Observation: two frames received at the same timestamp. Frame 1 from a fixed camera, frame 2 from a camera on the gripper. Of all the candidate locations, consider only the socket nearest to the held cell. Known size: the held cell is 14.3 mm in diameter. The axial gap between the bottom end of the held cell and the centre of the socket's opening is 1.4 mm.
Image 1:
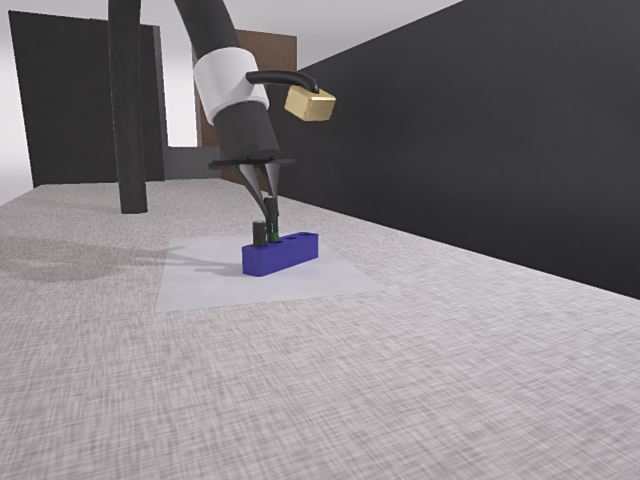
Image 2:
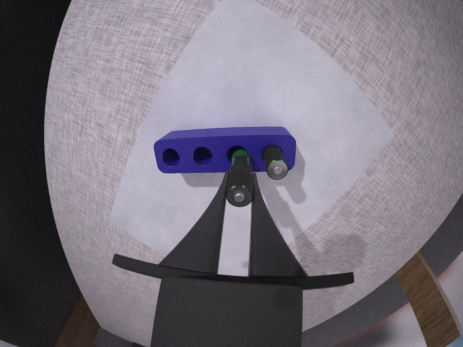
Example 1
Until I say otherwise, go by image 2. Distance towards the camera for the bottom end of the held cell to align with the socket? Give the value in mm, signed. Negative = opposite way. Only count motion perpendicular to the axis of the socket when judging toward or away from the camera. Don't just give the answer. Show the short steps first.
Image 2: tip at (241, 158), socket at (237, 155)
Image 1: tip at (272, 240), socket at (275, 241)
Let g be the gap along the axis, d the offset away from image 2's camera, and s the offset to the right in image 2
s ≈ 3.5 mm
In image 2 it looks 1.5 mm out along the axis: 0.36 g + 0.93 d - 0.03 s = 1.5
In image 1 it looks 1.1 mm out along the axis: 0.98 g + 0.16 d - 0.14 s = 1.1
Solving: g = 1.4 mm, d = 1.2 mm
Final answer: 1.2
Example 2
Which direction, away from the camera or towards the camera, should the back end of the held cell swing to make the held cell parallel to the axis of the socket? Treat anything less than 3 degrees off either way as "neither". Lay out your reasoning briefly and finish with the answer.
Tip at (241, 158)
50 mm back along its center line: (239, 197)
If it were straight, that would be at (238, 193)
The difference has a component of 3.3 px away from the camera
At about 1.6 px/mm, that's 3.3 / 1.6 = 2.1 mm
Its back end leans asin(2.1 / 50) = 2° that way, so its tip points towards the camera
Final answer: neither
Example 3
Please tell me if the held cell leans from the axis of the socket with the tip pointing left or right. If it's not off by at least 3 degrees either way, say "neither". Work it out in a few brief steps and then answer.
Tip at (241, 158)
50 mm back along its center line: (239, 197)
If it were straight, that would be at (238, 193)
The difference has a component of 1.3 px right
At about 1.91 px/mm, that's 1.3 / 1.91 = 0.7 mm
Its back end leans asin(0.7 / 50) = 1° that way, so its tip points left
Final answer: neither
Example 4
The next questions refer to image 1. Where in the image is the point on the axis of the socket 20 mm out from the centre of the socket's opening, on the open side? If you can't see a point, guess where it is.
(275, 224)
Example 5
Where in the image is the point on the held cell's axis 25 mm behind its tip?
(271, 219)
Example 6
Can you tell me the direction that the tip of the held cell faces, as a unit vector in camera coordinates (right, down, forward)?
[0.04, 0.98, 0.20]
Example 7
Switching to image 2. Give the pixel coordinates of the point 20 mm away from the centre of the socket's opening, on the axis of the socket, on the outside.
(235, 166)
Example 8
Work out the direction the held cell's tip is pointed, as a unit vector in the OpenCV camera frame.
[0.06, -0.48, 0.88]
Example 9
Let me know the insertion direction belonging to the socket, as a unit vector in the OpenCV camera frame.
[0.07, -0.44, 0.89]
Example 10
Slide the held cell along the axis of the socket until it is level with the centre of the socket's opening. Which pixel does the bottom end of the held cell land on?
(241, 157)
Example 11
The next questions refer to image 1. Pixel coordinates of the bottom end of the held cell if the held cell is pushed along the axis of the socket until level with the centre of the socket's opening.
(272, 242)
